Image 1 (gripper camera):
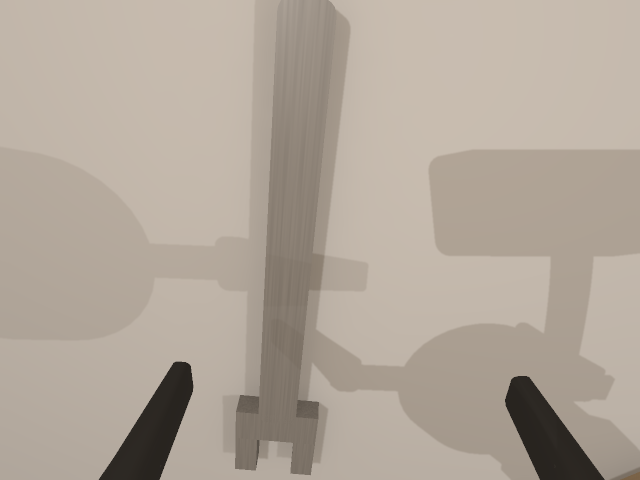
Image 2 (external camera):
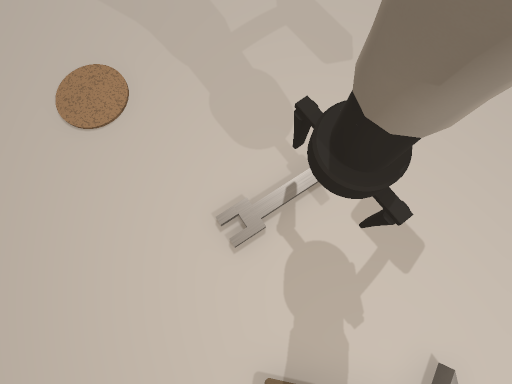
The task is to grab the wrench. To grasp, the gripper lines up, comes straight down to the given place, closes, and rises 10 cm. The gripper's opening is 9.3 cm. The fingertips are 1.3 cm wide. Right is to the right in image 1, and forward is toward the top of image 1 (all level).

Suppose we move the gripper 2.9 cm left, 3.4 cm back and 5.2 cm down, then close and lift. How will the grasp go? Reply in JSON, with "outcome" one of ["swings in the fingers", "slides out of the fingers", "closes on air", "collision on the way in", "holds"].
{"outcome": "holds"}

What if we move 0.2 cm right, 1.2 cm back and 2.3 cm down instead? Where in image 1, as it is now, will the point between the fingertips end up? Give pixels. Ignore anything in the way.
(350, 359)
